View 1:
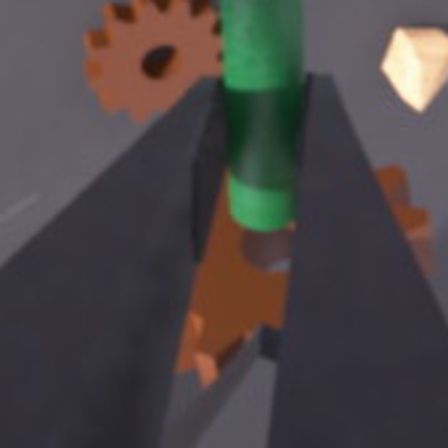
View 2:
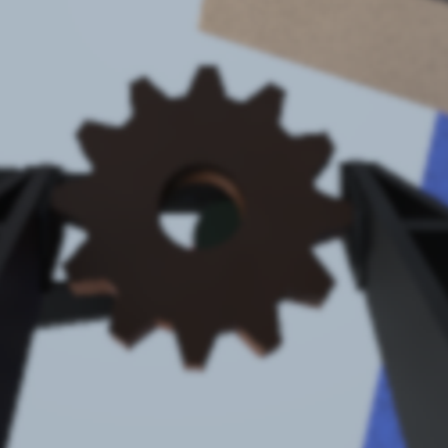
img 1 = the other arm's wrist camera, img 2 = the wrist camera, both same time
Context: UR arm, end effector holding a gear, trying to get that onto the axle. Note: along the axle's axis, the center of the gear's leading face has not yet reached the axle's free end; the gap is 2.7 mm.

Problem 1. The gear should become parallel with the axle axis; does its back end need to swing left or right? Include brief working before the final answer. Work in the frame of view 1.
Leading end at [282, 238]
10 mm back along its center line: [293, 295]
If it were straight, that would be at [283, 297]
The difference has a component of 10.1 px right
At about 7.58 px/mm, that's 10.1 / 7.58 = 1.3 mm
Its back end leans asin(1.3 / 10) = 7° that way, so its leading end points left
So: left
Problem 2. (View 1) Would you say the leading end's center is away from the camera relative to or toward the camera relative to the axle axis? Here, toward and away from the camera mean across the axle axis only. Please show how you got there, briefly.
Leading end at [282, 238], axle at [267, 203]
Gap along the axis ≈ 2.7 mm
Pushed straight on, it lands at [282, 222]
Its miss has a component of 20.1 px toward the camera
Scale that way ≈ 5.47 px/mm
Offset = 20.1 / 5.47 = 3.7 mm
So: toward
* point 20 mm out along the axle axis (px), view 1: [271, 317]
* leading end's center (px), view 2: [201, 220]
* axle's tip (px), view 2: [227, 237]
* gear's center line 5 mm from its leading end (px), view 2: [201, 212]
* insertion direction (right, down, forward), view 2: [0.05, 0.31, 0.95]
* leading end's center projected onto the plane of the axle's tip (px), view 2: [201, 222]
